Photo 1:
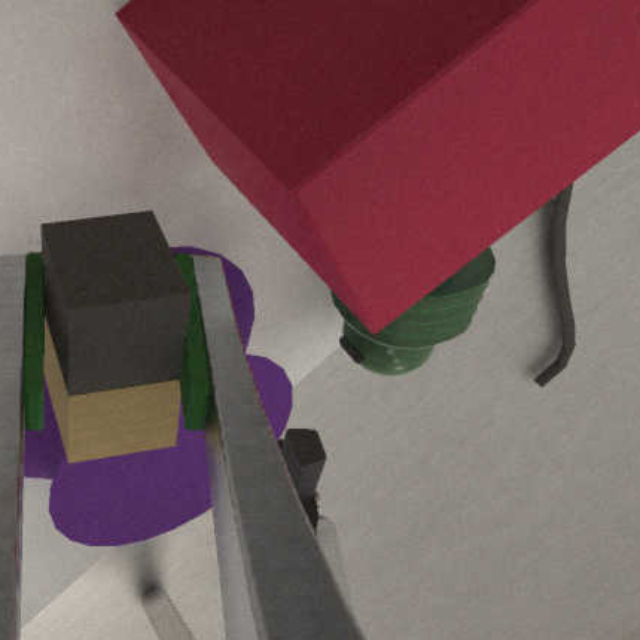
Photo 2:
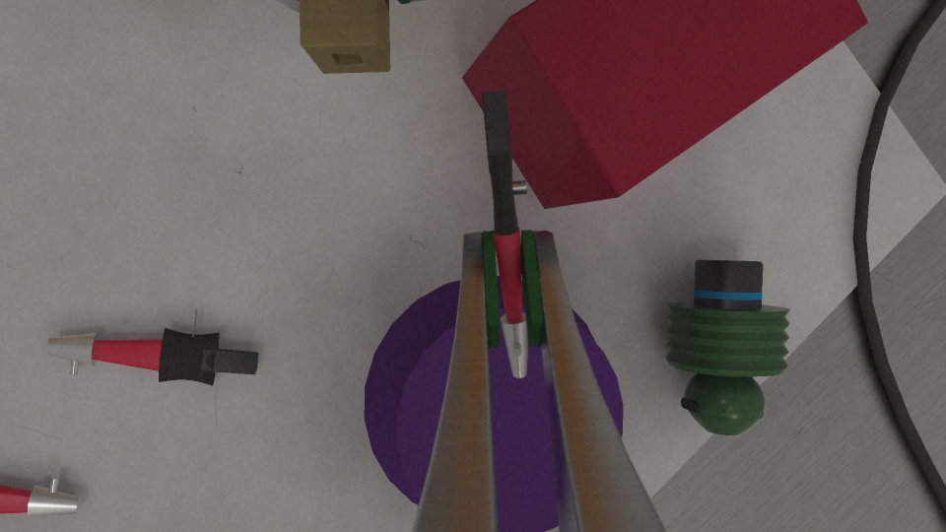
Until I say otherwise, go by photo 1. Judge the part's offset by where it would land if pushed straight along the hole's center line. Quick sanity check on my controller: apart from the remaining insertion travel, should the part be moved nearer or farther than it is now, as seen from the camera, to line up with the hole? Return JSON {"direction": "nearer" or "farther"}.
{"direction": "nearer"}

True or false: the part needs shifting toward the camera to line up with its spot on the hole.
True

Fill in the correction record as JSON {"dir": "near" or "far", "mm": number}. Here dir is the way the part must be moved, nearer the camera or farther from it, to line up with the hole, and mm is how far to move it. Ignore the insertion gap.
{"dir": "near", "mm": 6.3}

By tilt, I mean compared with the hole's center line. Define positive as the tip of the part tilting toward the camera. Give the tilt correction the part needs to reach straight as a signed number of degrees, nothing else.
-12

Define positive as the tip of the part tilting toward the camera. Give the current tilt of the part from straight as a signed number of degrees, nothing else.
12

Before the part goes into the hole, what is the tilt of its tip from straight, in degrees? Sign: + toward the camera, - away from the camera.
+12°

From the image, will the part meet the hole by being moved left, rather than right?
Yes
